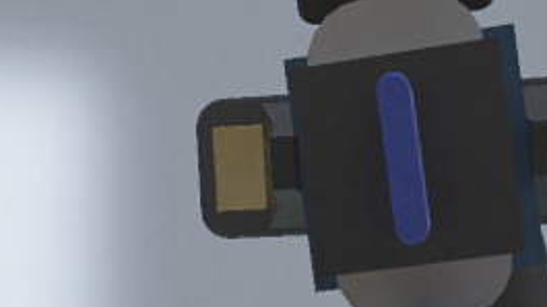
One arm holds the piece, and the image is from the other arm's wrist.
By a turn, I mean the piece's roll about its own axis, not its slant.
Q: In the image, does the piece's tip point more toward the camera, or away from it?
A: toward

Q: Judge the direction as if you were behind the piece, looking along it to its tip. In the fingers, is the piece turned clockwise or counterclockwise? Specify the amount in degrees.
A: 5° clockwise

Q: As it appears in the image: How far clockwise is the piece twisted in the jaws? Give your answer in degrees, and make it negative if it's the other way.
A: -5
